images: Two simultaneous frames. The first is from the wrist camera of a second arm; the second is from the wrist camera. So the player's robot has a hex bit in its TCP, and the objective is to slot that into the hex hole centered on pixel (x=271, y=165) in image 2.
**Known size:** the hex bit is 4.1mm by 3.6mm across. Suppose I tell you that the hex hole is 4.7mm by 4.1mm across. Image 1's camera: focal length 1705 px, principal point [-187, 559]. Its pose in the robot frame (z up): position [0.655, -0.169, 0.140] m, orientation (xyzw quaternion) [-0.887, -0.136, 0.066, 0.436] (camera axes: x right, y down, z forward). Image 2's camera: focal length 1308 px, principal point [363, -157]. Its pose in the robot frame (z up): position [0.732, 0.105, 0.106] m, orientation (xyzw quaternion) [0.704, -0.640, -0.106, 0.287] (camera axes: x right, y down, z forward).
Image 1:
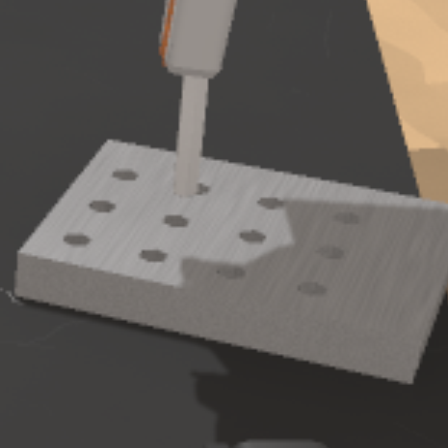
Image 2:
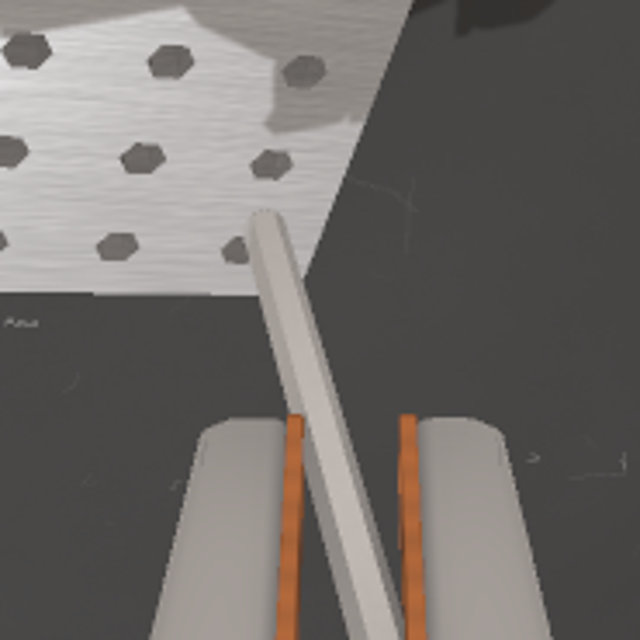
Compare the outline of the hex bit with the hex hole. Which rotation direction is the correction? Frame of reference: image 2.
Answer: Clockwise
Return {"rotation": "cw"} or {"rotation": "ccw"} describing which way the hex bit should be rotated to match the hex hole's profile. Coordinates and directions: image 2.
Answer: {"rotation": "cw"}
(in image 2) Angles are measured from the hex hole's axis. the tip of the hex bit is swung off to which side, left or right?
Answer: left
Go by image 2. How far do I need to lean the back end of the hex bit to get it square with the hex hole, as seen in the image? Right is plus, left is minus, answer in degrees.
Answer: -3.6°
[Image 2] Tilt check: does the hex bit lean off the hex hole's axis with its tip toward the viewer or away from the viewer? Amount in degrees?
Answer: 3.3° toward
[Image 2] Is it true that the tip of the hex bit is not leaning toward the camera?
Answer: No
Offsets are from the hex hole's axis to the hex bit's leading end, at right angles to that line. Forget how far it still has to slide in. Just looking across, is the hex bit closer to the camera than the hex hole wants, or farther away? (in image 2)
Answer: closer
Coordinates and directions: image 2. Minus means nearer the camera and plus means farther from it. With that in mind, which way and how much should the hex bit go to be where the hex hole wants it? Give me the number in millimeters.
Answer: +3.9 mm
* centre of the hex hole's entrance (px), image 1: [153, 255]
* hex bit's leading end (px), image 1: [185, 191]
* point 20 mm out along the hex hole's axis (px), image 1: [169, 135]
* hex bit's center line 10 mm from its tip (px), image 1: [190, 132]
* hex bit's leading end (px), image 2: [262, 221]
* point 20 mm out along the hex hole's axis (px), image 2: [307, 332]
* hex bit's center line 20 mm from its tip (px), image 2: [317, 416]
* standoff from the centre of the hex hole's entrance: 10.0 mm
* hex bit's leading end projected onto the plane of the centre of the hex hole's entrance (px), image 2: [246, 143]
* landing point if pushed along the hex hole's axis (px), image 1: [176, 250]
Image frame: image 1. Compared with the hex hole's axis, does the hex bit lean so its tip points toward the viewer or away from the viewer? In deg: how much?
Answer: 4.2° away
